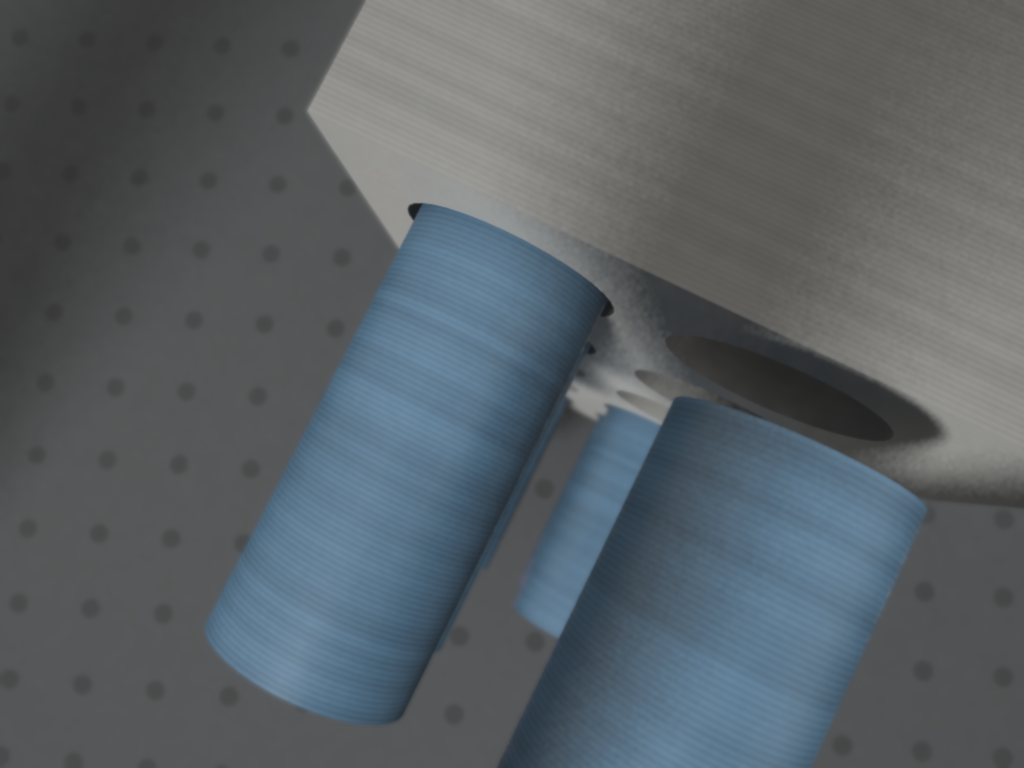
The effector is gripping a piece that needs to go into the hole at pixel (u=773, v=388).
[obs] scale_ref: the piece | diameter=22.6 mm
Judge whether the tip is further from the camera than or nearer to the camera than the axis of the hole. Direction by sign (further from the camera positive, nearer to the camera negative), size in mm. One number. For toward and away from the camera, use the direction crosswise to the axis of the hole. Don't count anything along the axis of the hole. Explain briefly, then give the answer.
Tip at [792, 454], hole at [773, 388]
Gap along the axis ≈ 7.6 mm
Pushed straight in, it lands at [828, 377]
Its miss has a component of 31.9 px nearer to the camera
Scale that way ≈ 2.23 px/mm
Offset = 31.9 / 2.23 = 14.3 mm
Final answer: -14.3
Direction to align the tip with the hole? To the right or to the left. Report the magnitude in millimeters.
left, 4.2 mm
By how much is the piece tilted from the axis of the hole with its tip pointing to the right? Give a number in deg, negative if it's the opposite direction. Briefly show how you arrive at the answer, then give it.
Tip at [792, 454]
20 mm back along its center line: [694, 663]
If it were straight, that would be at [694, 663]
The difference has a component of 0.0 px to the right
At about 12.35 px/mm, that's 0.0 / 12.35 = 0.0 mm
Its back end leans asin(0.0 / 20) = 0° that way
Final answer: 0
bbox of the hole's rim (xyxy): [665, 334, 893, 440]
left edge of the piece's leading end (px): [673, 401]
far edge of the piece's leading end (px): [783, 467]
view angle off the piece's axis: 82°
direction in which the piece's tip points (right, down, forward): [0.44, -0.89, 0.07]
